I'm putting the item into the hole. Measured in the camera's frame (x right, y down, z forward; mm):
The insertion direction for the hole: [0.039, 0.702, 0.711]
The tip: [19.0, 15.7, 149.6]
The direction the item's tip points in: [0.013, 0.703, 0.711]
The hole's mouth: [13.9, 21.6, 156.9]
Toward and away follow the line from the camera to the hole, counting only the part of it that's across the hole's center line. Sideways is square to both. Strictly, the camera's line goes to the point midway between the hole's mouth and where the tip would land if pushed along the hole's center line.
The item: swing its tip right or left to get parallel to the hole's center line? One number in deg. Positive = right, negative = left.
+2
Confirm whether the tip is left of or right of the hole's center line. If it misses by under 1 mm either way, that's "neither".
Right
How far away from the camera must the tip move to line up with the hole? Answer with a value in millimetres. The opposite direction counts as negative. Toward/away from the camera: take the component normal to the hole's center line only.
+0.2
